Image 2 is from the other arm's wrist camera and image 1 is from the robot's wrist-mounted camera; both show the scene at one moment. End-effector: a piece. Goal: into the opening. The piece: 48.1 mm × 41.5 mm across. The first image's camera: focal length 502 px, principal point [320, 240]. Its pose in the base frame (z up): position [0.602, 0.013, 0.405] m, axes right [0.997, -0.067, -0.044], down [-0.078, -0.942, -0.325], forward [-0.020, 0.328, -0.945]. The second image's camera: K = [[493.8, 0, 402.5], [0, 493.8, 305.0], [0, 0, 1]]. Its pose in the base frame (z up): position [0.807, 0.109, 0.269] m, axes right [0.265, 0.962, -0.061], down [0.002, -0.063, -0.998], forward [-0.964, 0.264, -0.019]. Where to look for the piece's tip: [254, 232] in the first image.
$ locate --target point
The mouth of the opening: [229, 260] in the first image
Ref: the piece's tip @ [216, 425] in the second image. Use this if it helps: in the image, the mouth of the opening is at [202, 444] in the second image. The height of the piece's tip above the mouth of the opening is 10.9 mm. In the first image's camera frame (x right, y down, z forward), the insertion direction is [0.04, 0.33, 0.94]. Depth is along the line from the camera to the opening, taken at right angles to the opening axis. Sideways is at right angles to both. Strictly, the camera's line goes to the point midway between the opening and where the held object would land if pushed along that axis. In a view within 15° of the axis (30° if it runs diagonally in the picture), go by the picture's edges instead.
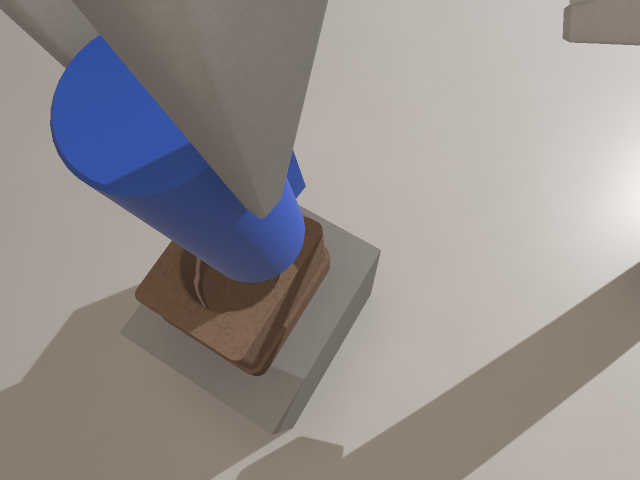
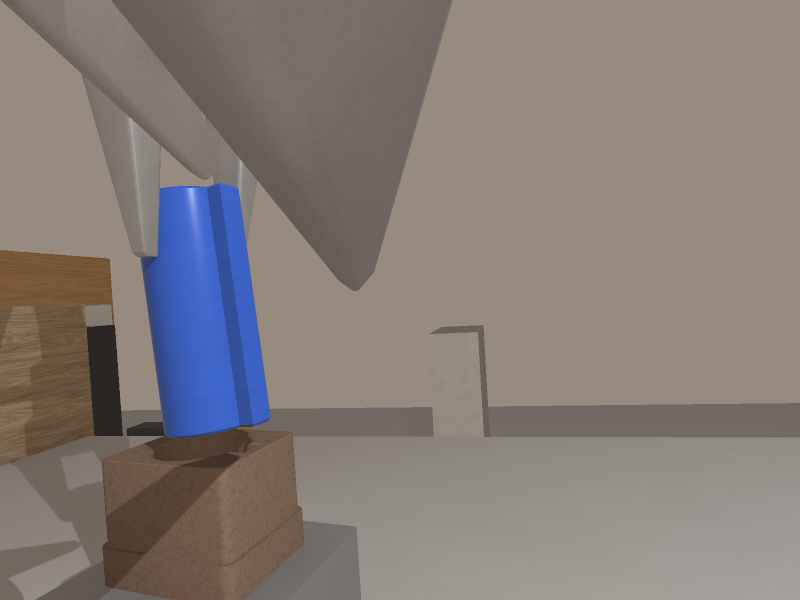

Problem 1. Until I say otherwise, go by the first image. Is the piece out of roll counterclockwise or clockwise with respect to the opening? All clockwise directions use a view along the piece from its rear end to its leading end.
clockwise

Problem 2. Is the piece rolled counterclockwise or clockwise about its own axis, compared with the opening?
clockwise

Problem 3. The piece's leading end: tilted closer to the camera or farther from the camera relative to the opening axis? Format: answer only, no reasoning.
farther

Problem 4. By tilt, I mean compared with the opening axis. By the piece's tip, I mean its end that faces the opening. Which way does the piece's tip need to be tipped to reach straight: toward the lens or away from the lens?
Toward the lens, by 2°.

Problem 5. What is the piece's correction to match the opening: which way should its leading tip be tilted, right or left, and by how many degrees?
Left, 5 degrees

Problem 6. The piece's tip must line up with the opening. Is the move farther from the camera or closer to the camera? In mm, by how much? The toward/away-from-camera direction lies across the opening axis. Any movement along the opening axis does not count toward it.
0.9 mm closer

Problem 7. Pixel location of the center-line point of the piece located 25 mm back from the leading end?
[238, 213]

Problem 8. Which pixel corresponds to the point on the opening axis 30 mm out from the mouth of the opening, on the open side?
[212, 237]

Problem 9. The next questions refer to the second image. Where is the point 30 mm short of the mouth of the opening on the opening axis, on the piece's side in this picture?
[198, 380]

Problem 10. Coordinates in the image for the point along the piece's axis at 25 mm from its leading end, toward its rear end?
[208, 370]

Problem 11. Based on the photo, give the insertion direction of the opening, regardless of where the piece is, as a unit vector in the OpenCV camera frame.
[0.06, 1.00, 0.02]

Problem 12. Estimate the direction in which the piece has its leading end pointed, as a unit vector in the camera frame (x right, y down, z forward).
[0.14, 0.99, -0.02]

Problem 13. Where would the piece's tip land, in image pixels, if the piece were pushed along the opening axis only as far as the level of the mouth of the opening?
[217, 450]

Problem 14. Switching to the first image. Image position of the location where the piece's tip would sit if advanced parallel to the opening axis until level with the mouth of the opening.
[258, 241]

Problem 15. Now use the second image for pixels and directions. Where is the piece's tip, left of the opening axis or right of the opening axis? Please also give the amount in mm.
6.2 mm right

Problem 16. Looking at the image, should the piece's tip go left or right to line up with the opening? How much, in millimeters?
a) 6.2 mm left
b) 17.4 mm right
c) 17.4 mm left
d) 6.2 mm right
a

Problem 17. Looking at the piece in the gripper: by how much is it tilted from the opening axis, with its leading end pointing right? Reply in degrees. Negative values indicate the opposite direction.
+4

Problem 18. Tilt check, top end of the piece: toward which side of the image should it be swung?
Right
